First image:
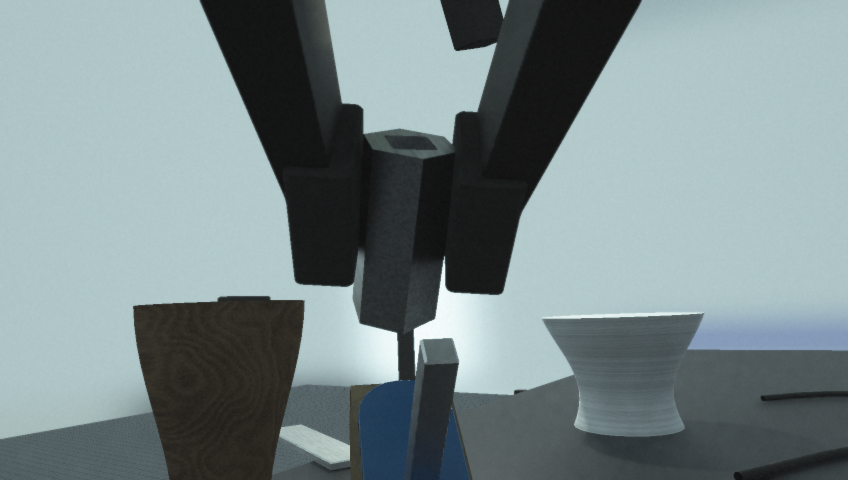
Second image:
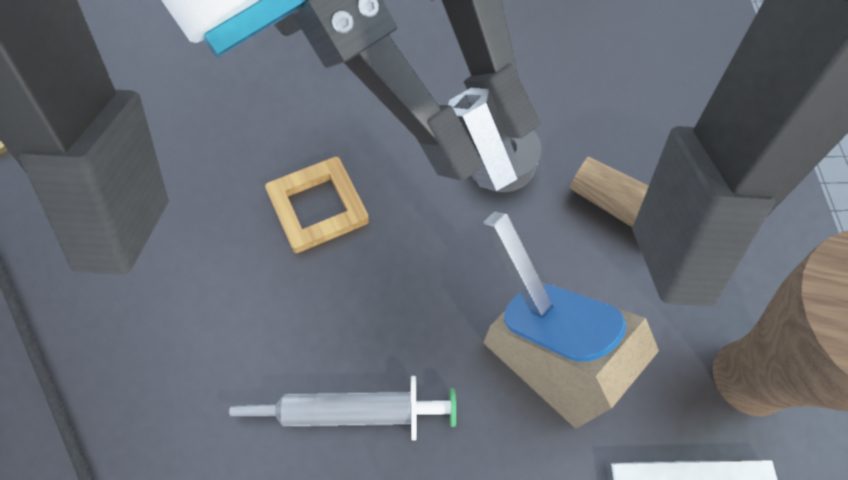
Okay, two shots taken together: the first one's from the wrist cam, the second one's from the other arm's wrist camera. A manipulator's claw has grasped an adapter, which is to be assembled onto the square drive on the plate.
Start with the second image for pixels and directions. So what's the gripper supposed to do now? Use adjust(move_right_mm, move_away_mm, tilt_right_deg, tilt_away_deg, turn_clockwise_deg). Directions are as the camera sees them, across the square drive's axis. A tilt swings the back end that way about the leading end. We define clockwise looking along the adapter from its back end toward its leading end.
adjust(-7.5, -5.0, -2, 9, 5)
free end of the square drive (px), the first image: (439, 348)
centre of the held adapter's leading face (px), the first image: (393, 310)
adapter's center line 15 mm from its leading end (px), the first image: (401, 229)
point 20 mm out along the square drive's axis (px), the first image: (452, 260)
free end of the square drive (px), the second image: (494, 217)
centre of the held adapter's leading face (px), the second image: (499, 176)
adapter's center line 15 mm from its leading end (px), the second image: (483, 139)
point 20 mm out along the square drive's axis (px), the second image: (468, 168)
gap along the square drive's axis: 10.1 mm
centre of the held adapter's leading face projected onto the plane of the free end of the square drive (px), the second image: (511, 200)
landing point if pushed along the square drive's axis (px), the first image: (389, 353)
